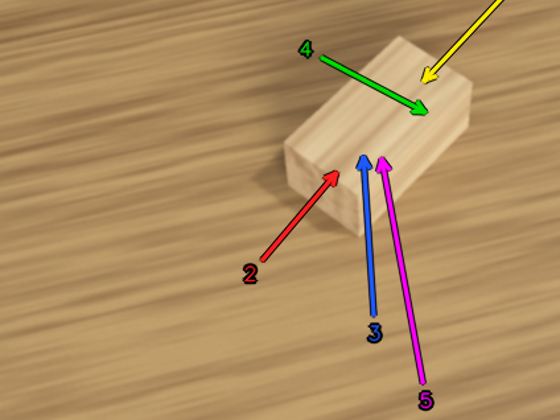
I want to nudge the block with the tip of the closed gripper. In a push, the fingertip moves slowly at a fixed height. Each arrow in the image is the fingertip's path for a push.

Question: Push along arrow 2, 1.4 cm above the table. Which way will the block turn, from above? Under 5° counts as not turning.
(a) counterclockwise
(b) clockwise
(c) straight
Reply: c
